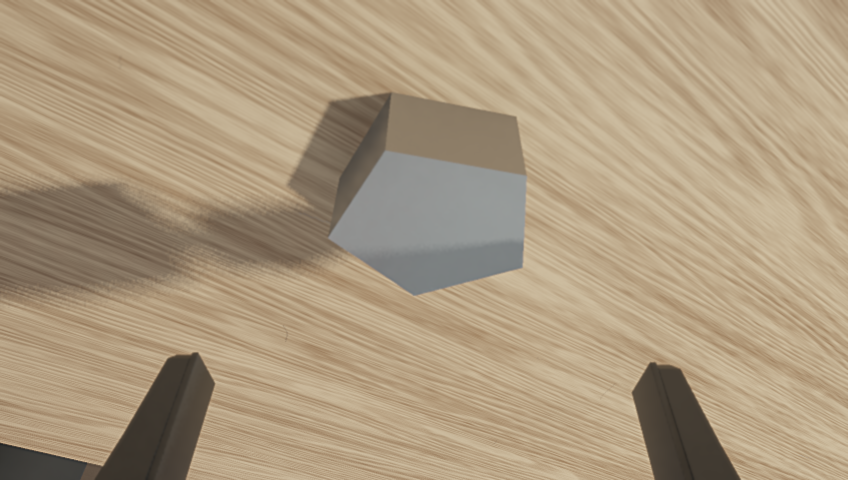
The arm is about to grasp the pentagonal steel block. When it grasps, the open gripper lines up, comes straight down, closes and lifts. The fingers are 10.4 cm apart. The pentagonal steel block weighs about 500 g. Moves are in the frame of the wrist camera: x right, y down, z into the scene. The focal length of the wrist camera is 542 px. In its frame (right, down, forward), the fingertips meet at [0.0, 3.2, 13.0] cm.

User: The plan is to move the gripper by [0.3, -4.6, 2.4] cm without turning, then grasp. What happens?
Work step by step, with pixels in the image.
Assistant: Open fingertips: [252, 186] and [615, 193]
Their height above the table: 1.9 cm
Way in: clear.
The fingers overlap it by 0.8 cm from their tips.
Width at the pads: 5.3 cm
Once gripped, the pads press on it about 20° from head-on.
Weight: about 500 g
Center of mass: [435, 199], 0.9 cm horizontally from the middle of where it's gripped
The pads can hold that.
Answer: It's held firmly, and lifts cleanly.
